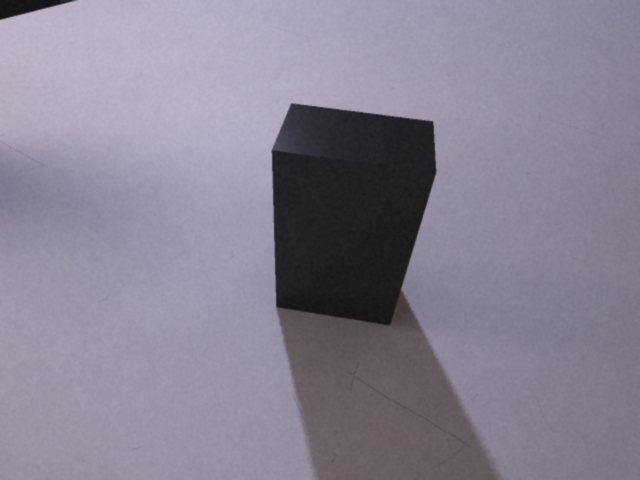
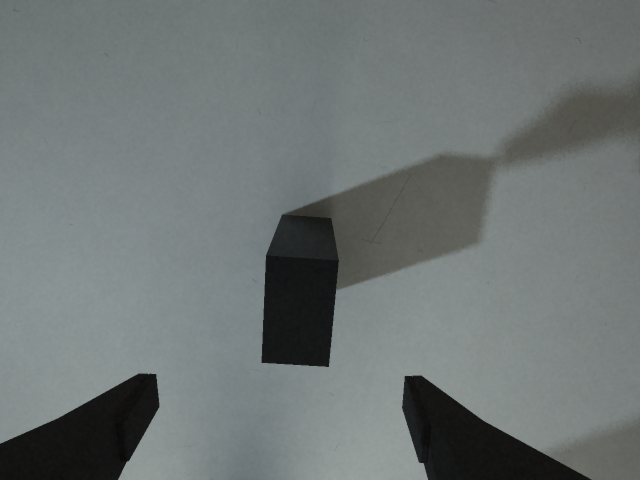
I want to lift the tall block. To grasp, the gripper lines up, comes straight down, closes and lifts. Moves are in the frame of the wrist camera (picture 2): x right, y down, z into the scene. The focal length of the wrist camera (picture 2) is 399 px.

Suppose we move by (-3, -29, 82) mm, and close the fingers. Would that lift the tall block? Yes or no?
Yes

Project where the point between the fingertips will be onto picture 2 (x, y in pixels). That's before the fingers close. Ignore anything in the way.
(290, 278)

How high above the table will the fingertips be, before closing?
57 mm

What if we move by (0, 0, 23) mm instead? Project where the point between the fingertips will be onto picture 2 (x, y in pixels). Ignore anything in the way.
(287, 368)

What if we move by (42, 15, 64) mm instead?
(379, 372)

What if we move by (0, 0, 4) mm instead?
(282, 386)

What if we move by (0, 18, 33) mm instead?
(289, 404)

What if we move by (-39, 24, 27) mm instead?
(188, 424)

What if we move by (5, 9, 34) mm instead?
(300, 380)
